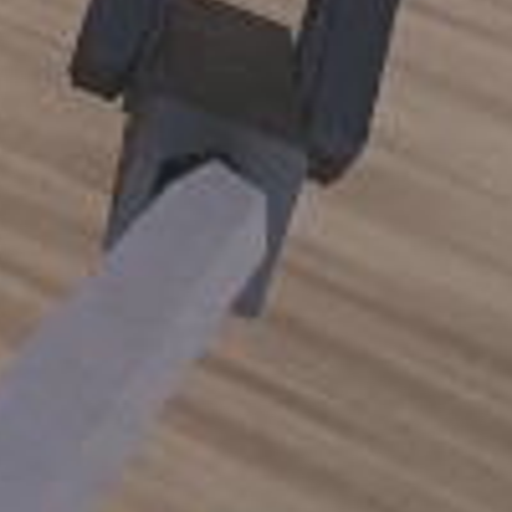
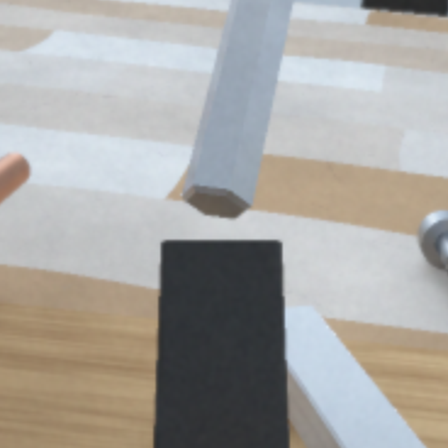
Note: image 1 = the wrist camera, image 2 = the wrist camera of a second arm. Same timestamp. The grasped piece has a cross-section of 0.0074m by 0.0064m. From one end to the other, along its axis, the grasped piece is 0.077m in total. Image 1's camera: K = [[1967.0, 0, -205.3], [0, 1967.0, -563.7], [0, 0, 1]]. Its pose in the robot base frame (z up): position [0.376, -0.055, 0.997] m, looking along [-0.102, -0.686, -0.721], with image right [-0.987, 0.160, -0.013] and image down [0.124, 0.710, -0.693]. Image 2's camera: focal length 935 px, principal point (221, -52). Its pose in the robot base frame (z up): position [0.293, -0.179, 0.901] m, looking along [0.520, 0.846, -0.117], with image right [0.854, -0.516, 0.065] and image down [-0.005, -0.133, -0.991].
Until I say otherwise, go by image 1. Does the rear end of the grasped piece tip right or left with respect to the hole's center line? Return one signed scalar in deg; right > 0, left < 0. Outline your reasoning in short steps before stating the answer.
Leading end at (220, 213)
30 mm back along its center line: (95, 374)
If it were straight, that would be at (217, 405)
The difference has a component of 123.8 px left
At about 19.32 px/mm, that's 123.8 / 19.32 = 6.4 mm
Its rear end leans asin(6.4 / 30) = 12° that way, so its leading end points right
=> -12

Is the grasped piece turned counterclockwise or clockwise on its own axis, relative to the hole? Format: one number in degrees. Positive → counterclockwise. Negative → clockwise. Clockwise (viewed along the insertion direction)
+20

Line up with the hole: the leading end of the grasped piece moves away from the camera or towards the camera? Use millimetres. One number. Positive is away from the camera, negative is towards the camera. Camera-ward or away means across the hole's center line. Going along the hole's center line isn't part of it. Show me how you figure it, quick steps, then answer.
Image 1: leading end at (220, 213), hole at (204, 207)
Image 2: leading end at (215, 206), hole at (221, 260)
Let g be the gap along the axis, d the offset away from image 1's camera, and s the offset to the right in image 1
s ≈ 1.0 mm
In image 1 it looks 0.3 mm out along the axis: 0.31 g + 0.95 d - 0.01 s = 0.3
In image 2 it looks 5.1 mm out along the axis: 0.96 g - 0.28 d + 0.08 s = 5.1
Solving: g = 4.9 mm, d = -1.3 mm
=> +1.3
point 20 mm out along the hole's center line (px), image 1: (200, 318)
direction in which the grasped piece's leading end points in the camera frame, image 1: [0.42, 0.07, 0.91]
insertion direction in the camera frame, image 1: [0.22, 0.05, 0.98]
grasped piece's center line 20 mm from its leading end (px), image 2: (253, 38)
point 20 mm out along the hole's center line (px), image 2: (221, 76)
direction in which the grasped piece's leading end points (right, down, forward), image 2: [-0.21, 0.77, -0.60]
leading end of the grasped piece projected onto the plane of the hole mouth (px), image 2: (214, 255)
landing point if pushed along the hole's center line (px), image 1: (220, 190)

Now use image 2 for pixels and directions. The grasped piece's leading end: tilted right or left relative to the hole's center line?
left

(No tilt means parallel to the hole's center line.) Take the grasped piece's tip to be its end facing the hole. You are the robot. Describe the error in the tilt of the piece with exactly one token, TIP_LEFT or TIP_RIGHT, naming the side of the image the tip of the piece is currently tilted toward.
TIP_LEFT

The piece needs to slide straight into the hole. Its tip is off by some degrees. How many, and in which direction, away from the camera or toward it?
2 degrees, toward the camera.

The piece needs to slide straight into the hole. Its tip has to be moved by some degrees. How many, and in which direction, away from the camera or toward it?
2 degrees, away from the camera.
